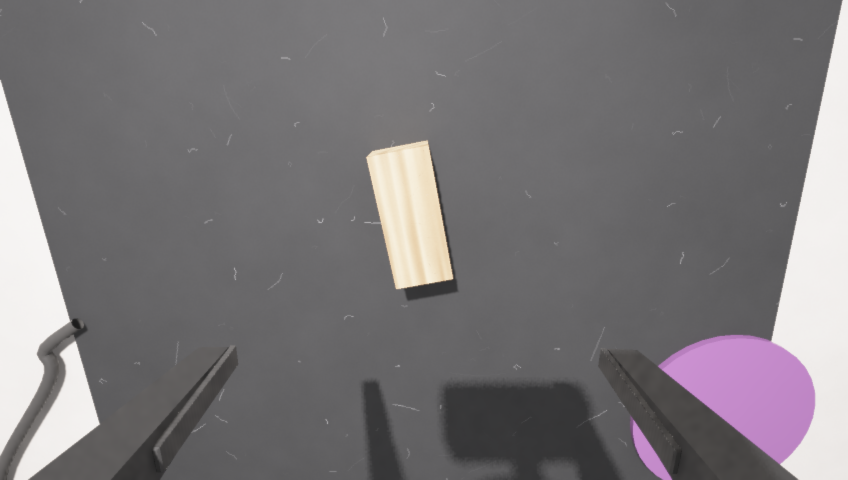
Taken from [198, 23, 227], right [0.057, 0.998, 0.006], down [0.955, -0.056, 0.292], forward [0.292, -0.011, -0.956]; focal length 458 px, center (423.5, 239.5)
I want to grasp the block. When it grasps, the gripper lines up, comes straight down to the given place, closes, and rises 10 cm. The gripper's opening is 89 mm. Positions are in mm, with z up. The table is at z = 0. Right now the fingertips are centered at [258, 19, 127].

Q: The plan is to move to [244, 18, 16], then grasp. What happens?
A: It's held firmly, and lifts cleanly.

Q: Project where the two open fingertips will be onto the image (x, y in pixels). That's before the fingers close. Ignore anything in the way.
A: [319, 202] and [508, 203]

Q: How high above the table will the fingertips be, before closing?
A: 16 mm
